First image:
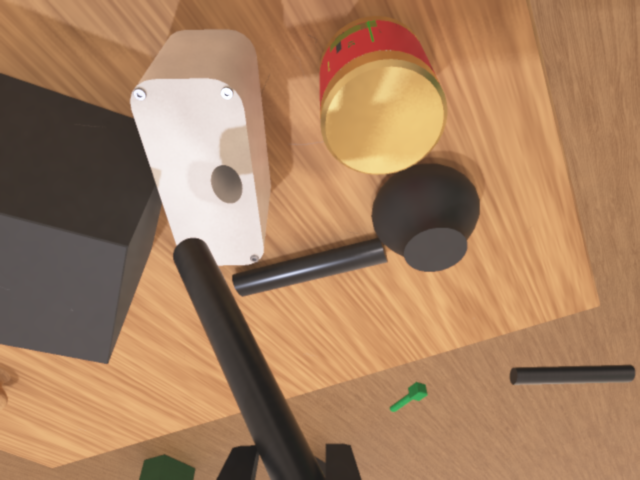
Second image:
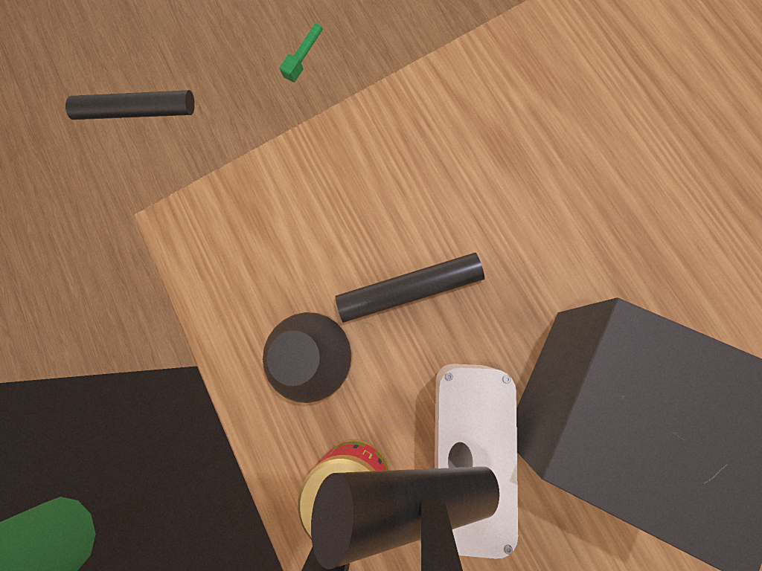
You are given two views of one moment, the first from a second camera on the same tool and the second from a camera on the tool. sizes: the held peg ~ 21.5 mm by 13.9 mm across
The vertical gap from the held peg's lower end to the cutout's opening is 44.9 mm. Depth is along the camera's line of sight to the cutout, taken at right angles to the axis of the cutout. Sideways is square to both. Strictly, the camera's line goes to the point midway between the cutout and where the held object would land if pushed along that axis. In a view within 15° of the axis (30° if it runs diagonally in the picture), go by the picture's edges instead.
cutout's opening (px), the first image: [226, 185]
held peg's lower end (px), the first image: [191, 255]
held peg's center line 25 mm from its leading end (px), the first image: [216, 307]
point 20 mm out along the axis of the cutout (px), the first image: [220, 213]
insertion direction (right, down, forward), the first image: [-0.01, -0.69, 0.72]
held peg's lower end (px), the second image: [484, 491]
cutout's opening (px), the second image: [460, 461]
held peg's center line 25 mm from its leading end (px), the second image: [463, 495]
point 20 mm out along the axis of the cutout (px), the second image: [464, 472]
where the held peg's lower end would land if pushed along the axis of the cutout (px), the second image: [472, 463]
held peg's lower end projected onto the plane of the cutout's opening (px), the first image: [211, 184]
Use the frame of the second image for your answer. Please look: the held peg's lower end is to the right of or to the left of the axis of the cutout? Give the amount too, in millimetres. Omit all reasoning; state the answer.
6.1 mm right
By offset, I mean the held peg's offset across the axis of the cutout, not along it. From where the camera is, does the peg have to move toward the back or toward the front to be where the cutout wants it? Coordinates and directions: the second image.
front
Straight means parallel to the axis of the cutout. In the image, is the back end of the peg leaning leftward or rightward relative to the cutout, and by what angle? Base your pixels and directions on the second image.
Leftward, 22°
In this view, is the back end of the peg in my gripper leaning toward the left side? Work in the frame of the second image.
Yes
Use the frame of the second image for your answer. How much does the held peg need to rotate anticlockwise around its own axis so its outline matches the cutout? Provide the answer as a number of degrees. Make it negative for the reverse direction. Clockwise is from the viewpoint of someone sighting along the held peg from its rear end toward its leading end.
-1
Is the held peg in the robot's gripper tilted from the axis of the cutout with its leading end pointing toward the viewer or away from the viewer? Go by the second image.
away
